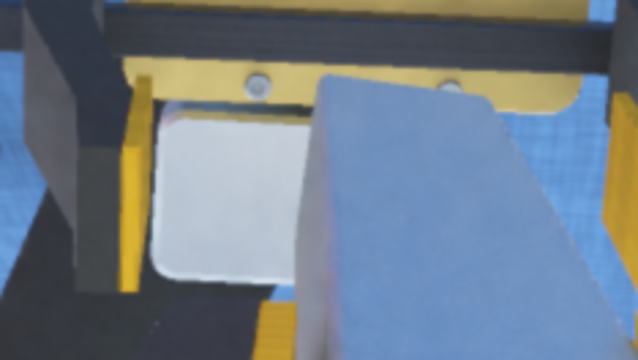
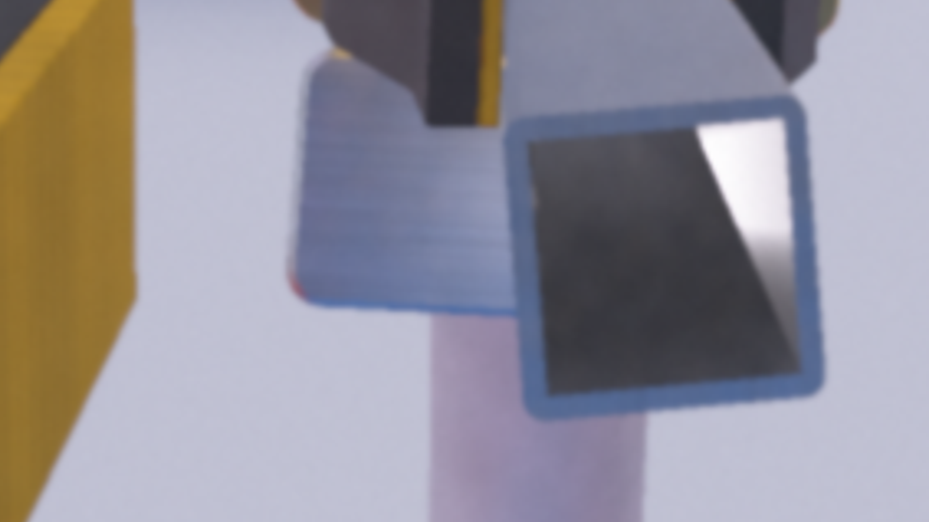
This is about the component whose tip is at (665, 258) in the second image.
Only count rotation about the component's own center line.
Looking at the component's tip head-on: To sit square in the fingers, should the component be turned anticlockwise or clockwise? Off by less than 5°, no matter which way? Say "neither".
Clockwise

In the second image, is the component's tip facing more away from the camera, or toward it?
Toward
